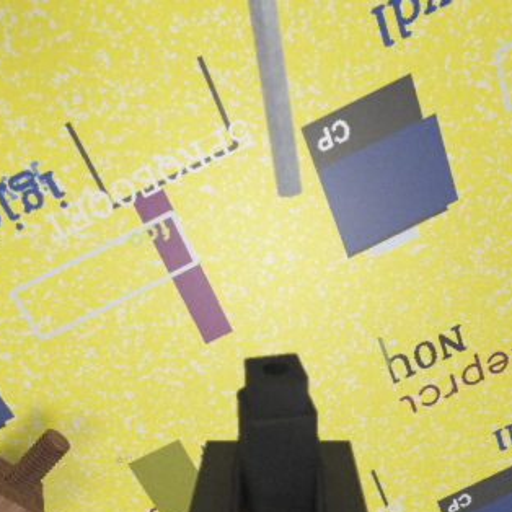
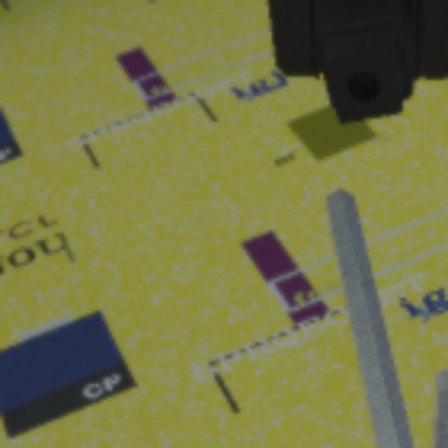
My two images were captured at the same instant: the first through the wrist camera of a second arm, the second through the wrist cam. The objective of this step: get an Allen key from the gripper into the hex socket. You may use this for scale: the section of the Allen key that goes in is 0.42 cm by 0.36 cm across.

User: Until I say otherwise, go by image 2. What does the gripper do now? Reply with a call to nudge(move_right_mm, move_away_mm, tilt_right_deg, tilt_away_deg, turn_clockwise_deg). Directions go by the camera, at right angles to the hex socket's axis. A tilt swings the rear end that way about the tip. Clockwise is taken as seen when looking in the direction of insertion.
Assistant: nudge(2.5, -1.8, -8, 2, -14)
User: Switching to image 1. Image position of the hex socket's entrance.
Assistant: (275, 368)
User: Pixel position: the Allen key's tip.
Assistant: (290, 193)
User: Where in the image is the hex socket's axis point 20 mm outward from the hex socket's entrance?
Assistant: (274, 254)
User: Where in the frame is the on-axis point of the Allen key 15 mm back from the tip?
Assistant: (274, 88)
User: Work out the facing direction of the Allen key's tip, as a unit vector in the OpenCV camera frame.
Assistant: [0.15, 0.78, 0.60]
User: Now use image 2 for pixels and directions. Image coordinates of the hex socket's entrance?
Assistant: (364, 86)
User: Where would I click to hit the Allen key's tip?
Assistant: (339, 202)
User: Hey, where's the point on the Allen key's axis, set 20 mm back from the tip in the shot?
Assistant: (358, 284)
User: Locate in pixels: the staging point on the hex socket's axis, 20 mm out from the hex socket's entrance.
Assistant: (361, 157)
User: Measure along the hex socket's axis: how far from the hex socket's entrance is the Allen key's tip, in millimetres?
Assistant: 28.8 mm
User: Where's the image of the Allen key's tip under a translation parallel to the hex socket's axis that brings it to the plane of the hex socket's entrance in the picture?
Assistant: (345, 97)
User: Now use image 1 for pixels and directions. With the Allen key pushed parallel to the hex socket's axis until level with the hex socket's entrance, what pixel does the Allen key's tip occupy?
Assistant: (291, 364)
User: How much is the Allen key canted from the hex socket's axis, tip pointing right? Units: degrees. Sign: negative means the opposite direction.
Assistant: 8.0
